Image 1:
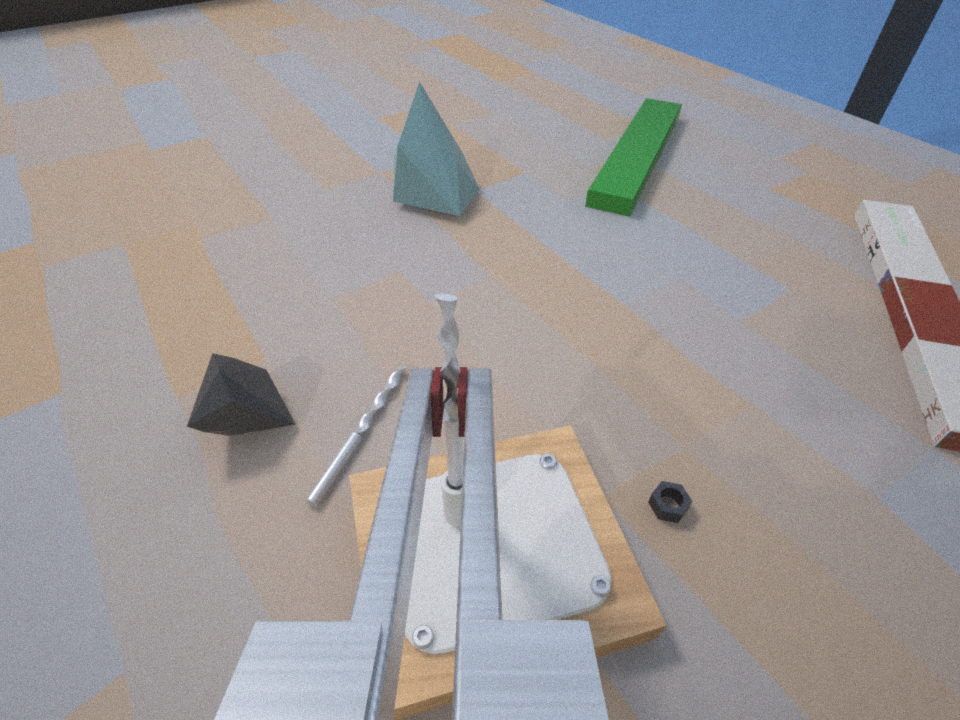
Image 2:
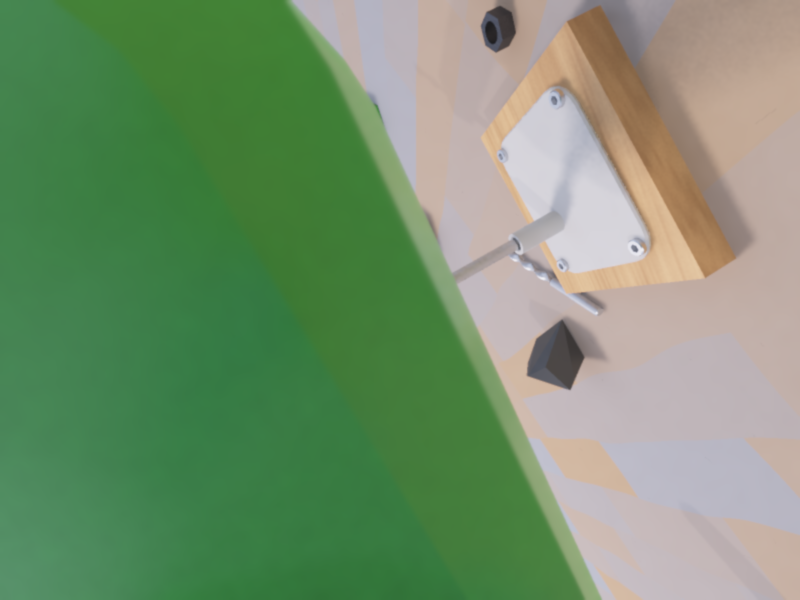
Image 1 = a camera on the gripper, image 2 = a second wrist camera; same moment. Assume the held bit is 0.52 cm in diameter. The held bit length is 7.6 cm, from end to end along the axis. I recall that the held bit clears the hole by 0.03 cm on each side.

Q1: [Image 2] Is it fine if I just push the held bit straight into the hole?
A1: Yes. It's lined up and straight, so guide it straight in.
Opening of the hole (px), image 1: x=455, y=481
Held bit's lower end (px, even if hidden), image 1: x=456, y=480
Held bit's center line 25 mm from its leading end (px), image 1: x=453, y=433
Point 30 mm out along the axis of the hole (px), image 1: x=452, y=424
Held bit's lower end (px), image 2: x=515, y=244
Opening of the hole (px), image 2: x=515, y=244
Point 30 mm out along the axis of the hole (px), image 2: x=455, y=278
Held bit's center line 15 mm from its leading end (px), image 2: x=485, y=261
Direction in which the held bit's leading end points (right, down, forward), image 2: [0.86, -0.49, 0.13]
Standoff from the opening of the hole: 0.0 cm
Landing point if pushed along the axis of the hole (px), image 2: x=515, y=244
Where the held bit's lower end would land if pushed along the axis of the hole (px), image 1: x=456, y=480
